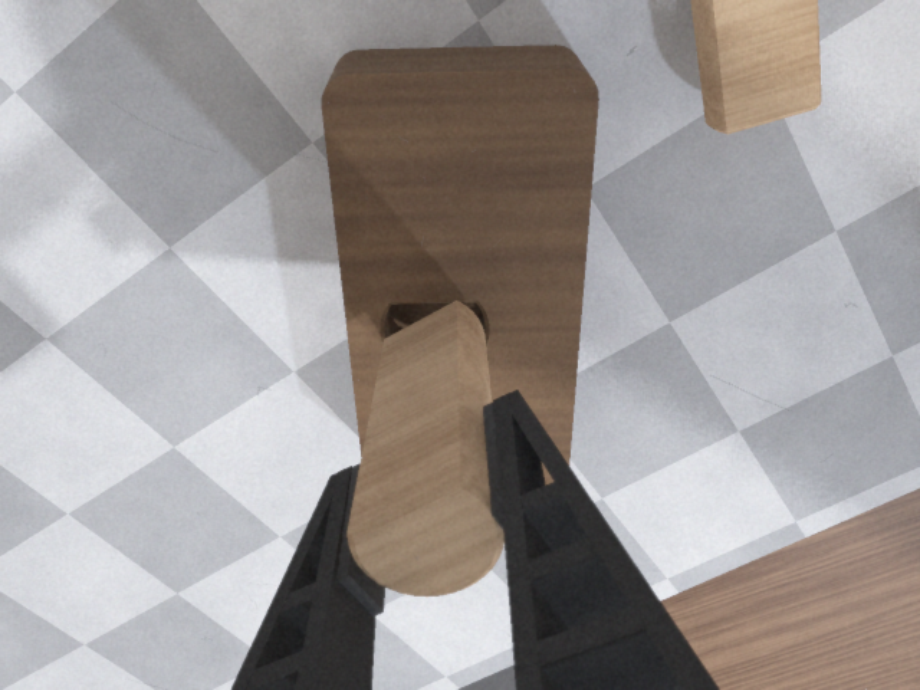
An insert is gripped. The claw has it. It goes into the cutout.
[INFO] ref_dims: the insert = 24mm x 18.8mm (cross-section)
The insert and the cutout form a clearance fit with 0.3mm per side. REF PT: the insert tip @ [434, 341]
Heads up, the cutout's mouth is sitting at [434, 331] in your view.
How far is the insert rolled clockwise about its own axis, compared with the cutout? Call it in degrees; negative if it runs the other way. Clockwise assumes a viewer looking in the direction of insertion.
-28

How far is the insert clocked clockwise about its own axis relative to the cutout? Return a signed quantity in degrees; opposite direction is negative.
-28

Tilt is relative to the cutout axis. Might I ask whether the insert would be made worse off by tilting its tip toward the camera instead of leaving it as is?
No
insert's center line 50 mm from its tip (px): [429, 456]
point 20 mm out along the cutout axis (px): [434, 379]
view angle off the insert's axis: 24 degrees
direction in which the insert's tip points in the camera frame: [-0.01, -0.41, 0.91]
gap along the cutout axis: 4 mm
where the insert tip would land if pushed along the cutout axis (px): [434, 331]
